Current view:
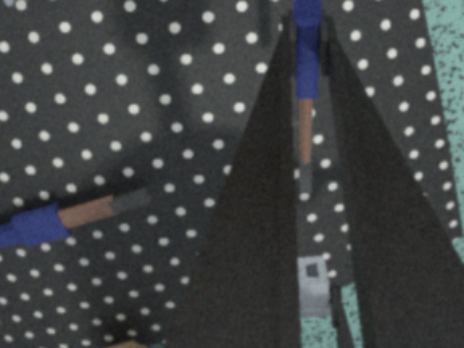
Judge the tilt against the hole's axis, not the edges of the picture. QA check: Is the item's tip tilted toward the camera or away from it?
The tip is tilted 2° away from the camera.
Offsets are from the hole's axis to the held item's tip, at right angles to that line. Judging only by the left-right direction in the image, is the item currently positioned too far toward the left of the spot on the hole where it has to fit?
Yes
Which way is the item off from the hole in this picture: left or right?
left
